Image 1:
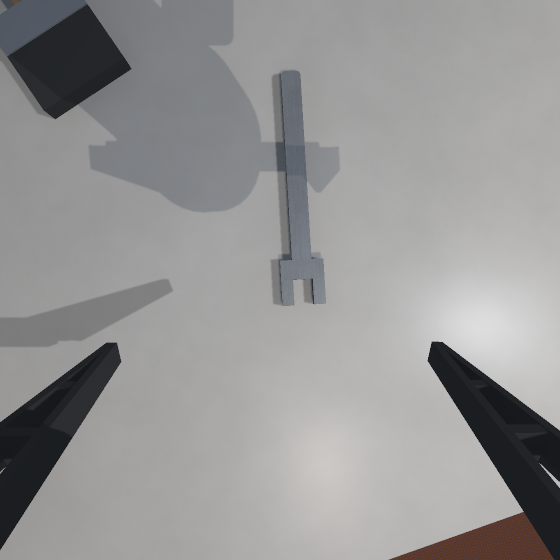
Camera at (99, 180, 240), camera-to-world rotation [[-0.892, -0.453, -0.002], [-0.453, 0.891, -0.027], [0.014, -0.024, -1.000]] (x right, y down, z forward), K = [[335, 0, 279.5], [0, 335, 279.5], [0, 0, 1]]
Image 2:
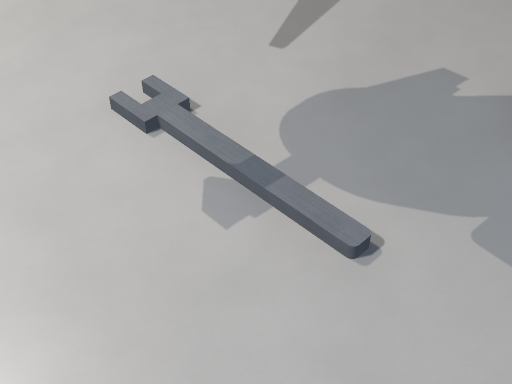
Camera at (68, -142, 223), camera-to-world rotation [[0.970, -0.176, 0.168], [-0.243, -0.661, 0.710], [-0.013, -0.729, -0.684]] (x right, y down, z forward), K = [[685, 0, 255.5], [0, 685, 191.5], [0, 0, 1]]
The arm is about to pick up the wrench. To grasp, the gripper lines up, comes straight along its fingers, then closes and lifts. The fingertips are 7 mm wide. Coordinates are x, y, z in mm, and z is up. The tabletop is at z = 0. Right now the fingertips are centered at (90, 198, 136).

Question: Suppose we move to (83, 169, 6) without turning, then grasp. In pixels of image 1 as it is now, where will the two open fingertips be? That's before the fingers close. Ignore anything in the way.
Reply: (233, 283) and (370, 283)

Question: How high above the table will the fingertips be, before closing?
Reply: 6 mm

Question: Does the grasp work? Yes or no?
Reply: Yes
